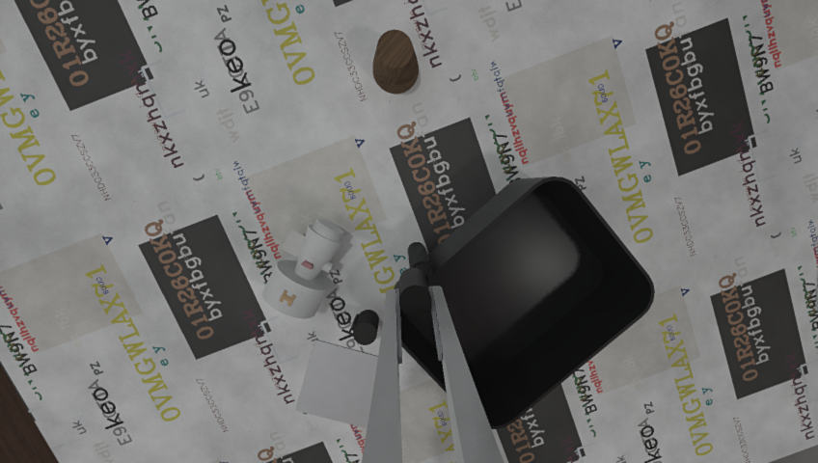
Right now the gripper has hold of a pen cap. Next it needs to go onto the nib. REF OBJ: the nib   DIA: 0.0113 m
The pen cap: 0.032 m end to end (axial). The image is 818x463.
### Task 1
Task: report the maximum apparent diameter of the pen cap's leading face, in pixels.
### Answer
27 px
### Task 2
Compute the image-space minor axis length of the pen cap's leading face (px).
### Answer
26 px
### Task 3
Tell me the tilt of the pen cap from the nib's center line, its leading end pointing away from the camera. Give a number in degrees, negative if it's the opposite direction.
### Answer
0
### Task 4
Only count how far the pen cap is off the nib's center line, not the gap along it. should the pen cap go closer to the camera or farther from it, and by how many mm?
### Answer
farther from the camera, 6.7 mm
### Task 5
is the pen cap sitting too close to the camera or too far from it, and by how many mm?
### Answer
too close to the camera, 6.7 mm
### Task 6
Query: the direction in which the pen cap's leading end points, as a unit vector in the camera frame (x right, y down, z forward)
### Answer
[-0.04, -0.13, 0.99]
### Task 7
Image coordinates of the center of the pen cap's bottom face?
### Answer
(412, 280)
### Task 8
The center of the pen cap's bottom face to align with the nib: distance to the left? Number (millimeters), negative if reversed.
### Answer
-6.4
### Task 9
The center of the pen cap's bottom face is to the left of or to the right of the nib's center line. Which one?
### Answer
Left
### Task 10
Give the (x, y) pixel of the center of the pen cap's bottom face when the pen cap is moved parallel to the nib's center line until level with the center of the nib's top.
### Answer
(412, 275)
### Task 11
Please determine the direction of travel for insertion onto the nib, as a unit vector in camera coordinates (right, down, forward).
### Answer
[-0.04, -0.13, 0.99]
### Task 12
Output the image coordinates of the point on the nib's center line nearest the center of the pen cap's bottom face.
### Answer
(426, 290)
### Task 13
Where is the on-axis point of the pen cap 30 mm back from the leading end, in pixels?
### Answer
(415, 299)
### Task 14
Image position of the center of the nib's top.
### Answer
(425, 284)
